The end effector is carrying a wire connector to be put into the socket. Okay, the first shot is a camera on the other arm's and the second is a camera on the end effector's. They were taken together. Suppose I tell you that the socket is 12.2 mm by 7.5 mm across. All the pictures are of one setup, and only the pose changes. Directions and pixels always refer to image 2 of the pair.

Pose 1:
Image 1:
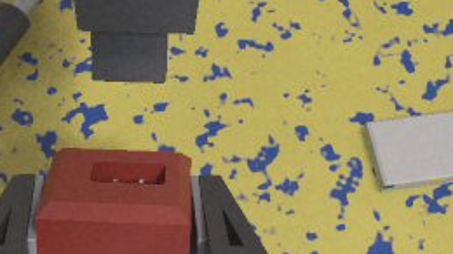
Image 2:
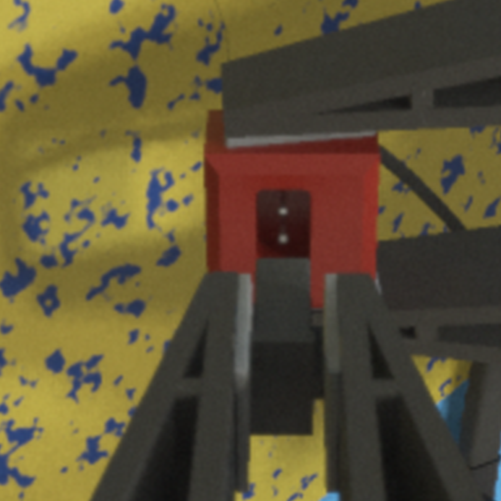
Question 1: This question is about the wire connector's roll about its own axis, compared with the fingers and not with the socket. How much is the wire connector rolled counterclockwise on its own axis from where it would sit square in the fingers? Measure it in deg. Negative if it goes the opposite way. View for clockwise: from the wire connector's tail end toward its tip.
0
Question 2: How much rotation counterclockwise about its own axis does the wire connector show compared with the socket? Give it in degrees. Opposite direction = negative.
0
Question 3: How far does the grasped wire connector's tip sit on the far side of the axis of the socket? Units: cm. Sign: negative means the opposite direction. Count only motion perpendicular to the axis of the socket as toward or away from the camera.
0.00
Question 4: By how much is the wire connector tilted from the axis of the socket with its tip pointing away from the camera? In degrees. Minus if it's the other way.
0
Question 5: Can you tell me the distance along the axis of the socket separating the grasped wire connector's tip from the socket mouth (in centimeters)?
1.70 cm

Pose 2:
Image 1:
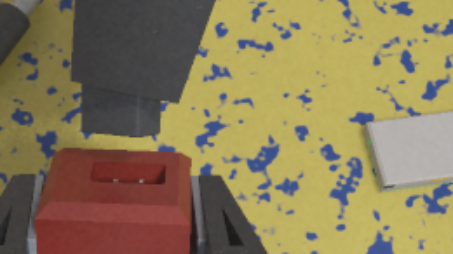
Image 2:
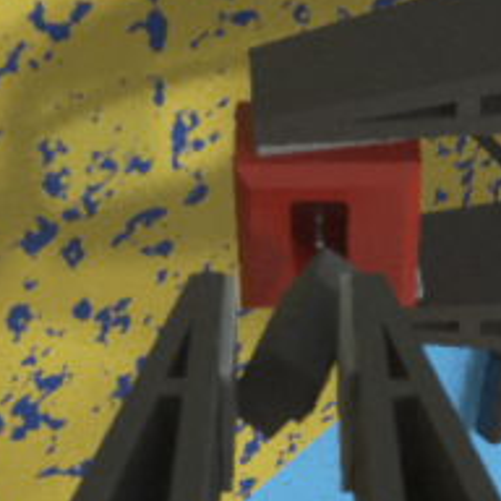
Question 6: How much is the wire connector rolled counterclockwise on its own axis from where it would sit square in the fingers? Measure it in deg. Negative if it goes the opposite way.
-30
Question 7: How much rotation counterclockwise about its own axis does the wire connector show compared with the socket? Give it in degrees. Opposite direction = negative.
-32
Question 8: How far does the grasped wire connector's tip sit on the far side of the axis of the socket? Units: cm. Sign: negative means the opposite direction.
0.13
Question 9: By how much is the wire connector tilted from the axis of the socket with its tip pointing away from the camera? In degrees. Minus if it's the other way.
0
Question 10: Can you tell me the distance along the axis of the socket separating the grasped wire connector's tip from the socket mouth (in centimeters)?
0.73 cm

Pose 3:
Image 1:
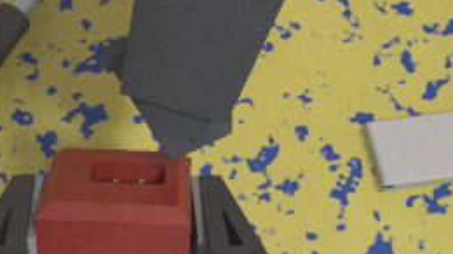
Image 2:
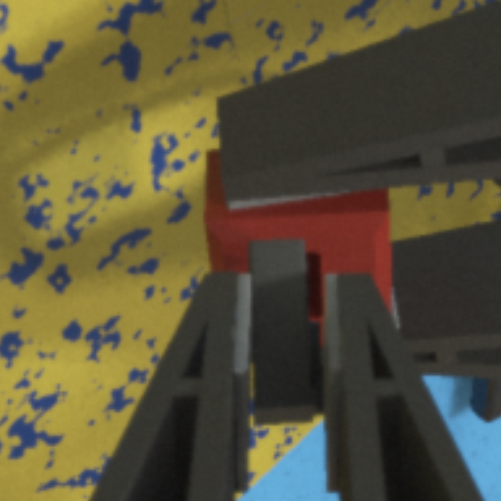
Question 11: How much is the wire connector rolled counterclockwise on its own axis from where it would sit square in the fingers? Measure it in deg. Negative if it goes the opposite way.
-1
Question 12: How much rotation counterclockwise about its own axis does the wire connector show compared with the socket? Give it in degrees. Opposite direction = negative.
-4
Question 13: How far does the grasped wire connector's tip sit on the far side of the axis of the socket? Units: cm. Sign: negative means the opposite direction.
-1.17
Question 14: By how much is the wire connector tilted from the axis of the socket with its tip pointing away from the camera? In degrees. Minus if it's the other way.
-31
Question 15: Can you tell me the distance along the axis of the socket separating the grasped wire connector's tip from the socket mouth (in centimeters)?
0.58 cm
